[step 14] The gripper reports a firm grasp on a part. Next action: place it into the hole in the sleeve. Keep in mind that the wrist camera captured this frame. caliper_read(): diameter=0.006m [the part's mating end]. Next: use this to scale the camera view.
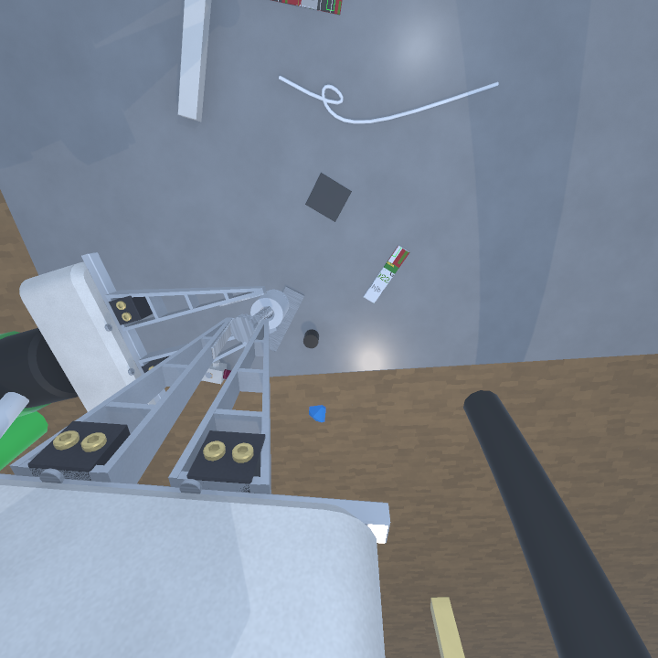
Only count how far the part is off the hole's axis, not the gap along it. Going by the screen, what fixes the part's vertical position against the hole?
Bring it lower

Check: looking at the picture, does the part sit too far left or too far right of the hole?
Too far right

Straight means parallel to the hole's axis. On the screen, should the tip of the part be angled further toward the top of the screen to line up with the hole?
No

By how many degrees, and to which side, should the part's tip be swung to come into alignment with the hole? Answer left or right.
12 degrees, left

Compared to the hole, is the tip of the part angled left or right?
Right.
